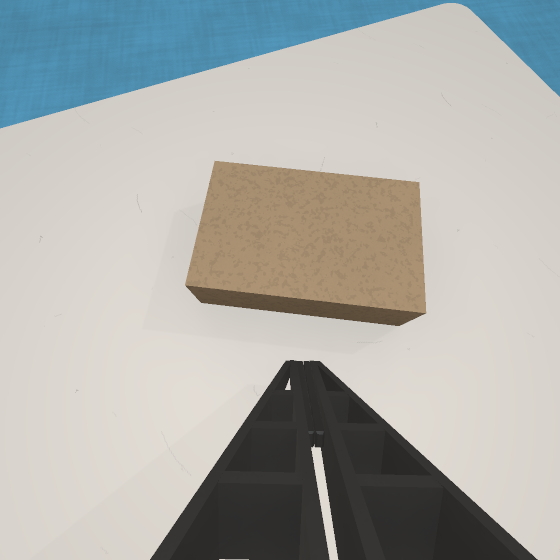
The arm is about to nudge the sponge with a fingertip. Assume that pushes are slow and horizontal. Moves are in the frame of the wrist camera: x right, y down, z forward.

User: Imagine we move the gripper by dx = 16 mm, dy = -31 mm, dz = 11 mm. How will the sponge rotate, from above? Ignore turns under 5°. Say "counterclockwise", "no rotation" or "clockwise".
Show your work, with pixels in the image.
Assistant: The push goes from [302, 366] to [339, 283].
In the image, it goes mostly up.
The center of mass is at [307, 244]. Projected to the push's height, it's at [308, 240].
The push's line passes right of the center of mass.
Pushing up, right of the center of mass, turns it counterclockwise.
Answer: counterclockwise
